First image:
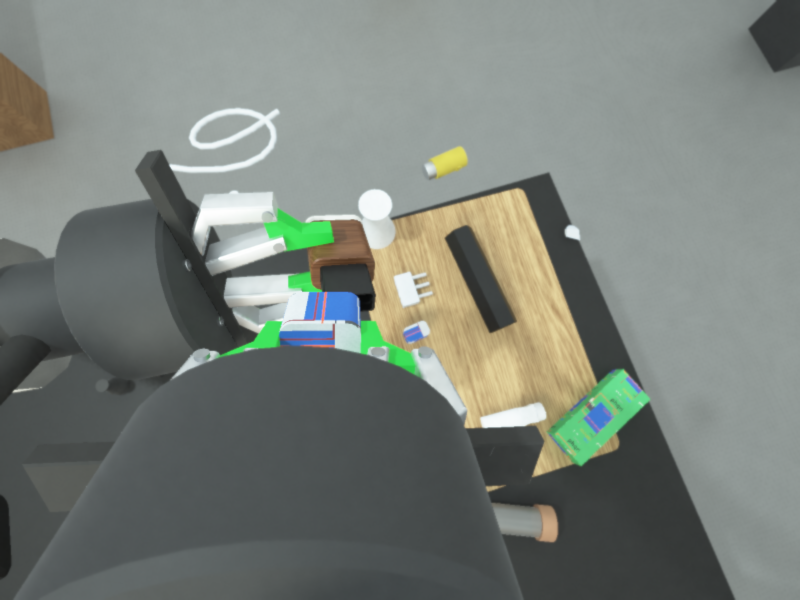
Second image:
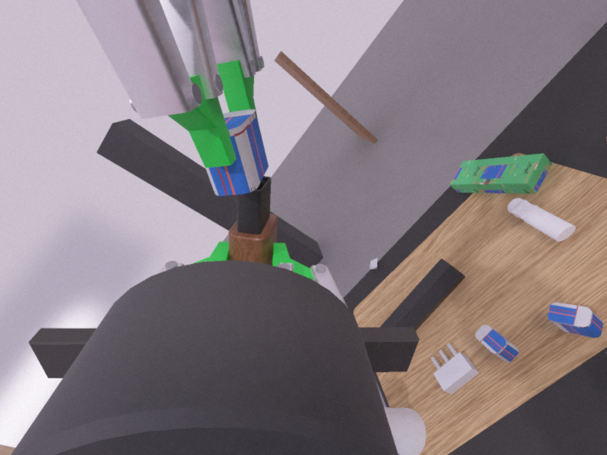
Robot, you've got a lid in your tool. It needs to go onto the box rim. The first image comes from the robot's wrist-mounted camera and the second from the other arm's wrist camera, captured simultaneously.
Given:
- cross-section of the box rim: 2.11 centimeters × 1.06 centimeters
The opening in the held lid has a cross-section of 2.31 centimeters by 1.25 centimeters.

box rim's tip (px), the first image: (350, 303)
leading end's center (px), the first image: (324, 310)
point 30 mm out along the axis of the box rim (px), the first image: (363, 359)
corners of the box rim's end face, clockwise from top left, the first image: (324, 296), (376, 292), (374, 310), (325, 315)
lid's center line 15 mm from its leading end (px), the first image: (322, 331)
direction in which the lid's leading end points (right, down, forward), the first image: [-0.11, -0.49, 0.87]
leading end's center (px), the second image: (243, 179)
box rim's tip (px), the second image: (255, 182)
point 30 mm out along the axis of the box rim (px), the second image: (255, 109)
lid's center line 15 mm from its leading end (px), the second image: (232, 142)
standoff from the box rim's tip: 5 mm
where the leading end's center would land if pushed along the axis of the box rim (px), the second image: (243, 189)
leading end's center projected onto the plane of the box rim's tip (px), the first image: (323, 302)
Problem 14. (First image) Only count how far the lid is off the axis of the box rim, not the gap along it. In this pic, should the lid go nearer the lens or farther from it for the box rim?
Farther
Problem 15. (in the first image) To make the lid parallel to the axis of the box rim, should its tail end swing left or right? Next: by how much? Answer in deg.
7 deg right
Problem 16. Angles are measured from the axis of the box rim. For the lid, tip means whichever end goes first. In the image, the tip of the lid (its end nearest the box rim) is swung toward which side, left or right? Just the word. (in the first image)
right
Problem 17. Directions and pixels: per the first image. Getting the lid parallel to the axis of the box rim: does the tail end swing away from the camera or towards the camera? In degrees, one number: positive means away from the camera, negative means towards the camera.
+14
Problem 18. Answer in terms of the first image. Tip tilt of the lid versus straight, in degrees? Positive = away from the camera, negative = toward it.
+14°
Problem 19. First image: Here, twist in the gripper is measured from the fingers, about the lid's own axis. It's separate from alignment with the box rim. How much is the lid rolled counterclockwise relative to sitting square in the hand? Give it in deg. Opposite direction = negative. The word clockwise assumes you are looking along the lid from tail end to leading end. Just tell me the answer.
0
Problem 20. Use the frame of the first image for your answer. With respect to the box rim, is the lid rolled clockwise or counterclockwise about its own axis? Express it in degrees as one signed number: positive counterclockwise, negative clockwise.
0
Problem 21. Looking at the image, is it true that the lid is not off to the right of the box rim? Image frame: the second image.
Yes
